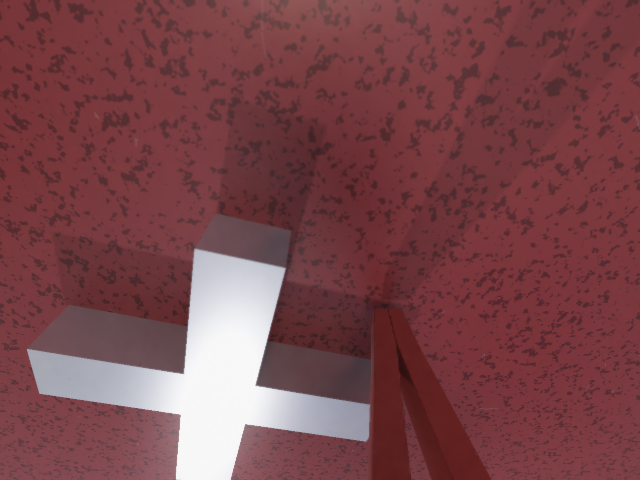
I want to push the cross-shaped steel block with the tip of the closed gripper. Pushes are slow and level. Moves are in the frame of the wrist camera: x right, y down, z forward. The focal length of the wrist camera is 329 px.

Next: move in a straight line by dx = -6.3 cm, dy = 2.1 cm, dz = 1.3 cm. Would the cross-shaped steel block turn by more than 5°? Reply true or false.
false

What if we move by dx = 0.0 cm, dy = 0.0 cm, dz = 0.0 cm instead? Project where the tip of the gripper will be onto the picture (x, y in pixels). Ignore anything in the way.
(385, 319)

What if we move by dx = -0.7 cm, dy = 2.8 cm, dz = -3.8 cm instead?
(388, 460)
